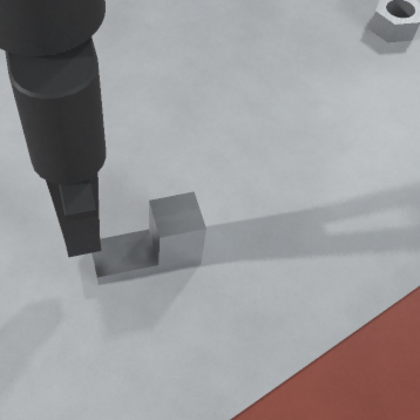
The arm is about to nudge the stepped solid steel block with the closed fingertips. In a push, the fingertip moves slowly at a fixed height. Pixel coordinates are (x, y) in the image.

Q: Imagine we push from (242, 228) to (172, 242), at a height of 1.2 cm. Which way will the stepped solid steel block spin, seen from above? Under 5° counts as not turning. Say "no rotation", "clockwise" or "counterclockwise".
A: no rotation
